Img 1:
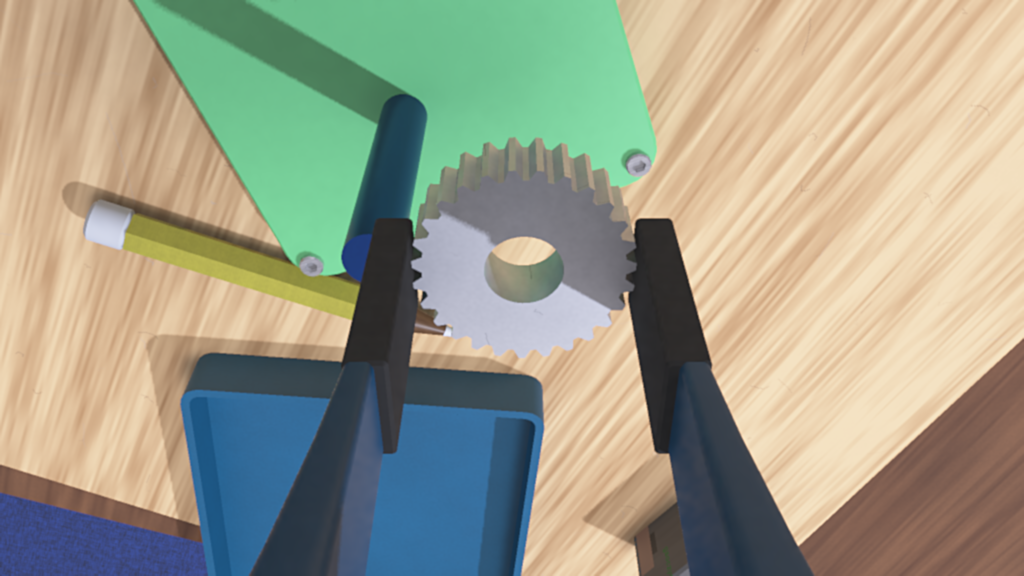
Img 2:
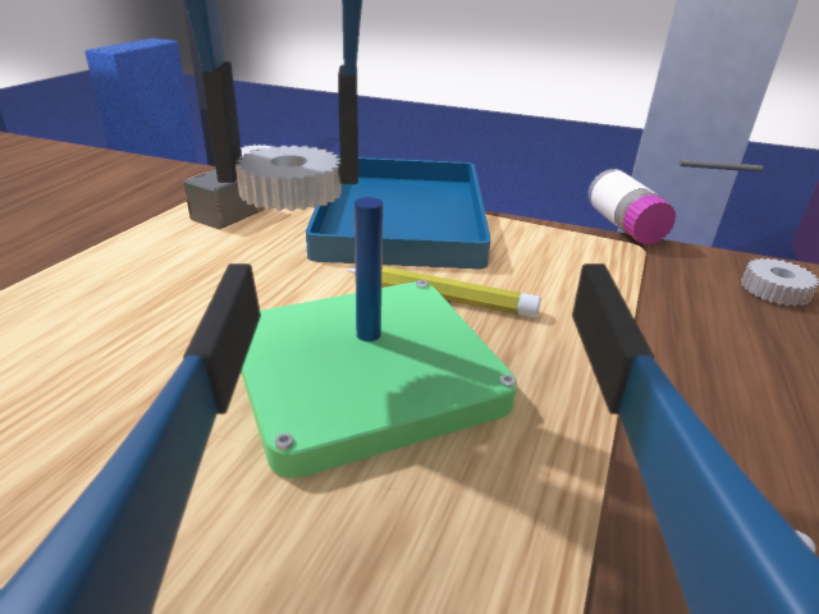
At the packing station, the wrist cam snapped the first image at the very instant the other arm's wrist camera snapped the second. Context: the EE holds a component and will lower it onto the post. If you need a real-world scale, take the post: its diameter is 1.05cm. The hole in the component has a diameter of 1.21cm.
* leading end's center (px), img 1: [523, 233]
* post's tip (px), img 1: [371, 259]
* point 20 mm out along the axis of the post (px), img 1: [355, 331]
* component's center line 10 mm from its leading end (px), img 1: [523, 269]
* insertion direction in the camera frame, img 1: [0.00, -0.58, 0.81]
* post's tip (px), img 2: [368, 202]
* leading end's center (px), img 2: [291, 191]
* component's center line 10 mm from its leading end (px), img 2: [289, 162]
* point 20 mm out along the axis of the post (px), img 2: [368, 148]
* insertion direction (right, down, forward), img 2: [-0.04, 0.84, 0.53]
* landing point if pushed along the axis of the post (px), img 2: [293, 213]
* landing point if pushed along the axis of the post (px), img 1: [522, 208]
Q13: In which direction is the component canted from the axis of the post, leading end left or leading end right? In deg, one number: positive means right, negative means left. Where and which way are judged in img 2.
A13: 0
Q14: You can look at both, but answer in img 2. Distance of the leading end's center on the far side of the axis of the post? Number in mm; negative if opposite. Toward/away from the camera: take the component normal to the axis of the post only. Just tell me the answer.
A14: -8.8
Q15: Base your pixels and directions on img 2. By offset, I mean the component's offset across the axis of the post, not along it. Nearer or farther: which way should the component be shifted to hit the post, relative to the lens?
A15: Farther
